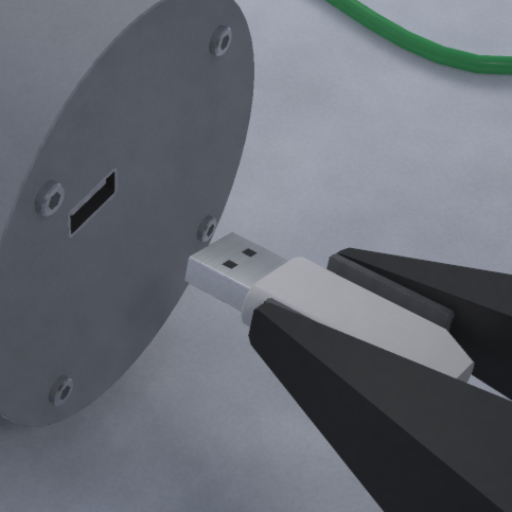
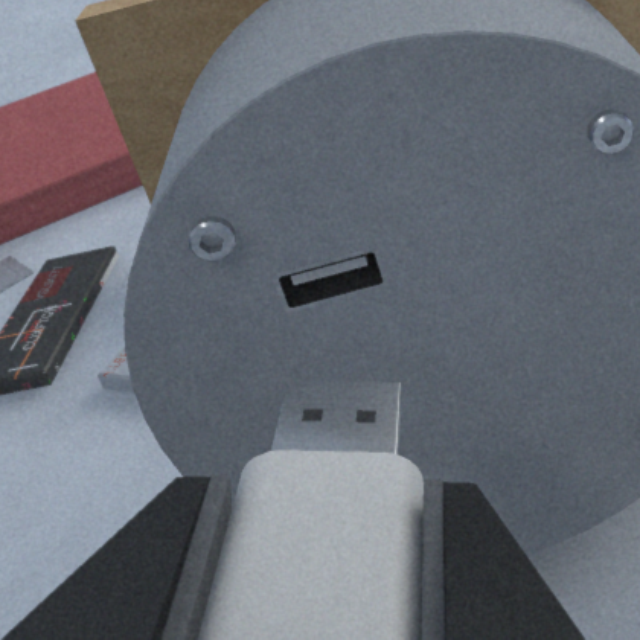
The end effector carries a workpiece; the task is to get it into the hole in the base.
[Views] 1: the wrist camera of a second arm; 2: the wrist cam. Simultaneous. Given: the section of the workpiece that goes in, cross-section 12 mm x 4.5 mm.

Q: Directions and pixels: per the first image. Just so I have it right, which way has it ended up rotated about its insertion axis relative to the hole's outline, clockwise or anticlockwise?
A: Clockwise

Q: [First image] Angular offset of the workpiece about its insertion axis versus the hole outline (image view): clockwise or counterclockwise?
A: clockwise

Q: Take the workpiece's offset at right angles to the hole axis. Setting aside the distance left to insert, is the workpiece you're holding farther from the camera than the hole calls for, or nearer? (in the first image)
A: Farther

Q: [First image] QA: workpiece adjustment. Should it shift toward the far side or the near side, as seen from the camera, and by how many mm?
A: Near side, 1 mm

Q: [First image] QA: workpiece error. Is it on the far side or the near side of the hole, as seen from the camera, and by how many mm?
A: Far side, 1 mm

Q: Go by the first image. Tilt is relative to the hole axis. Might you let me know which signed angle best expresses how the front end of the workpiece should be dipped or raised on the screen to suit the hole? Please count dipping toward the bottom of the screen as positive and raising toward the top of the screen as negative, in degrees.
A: +2°

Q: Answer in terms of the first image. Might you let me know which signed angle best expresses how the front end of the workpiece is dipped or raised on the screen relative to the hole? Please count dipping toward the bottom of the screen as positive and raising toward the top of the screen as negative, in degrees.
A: -2°

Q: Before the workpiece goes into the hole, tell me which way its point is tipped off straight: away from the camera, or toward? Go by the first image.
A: Away

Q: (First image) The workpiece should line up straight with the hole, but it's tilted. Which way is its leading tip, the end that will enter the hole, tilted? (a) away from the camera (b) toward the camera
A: a

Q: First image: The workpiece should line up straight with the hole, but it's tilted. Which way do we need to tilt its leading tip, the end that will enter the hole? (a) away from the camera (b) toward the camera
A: b
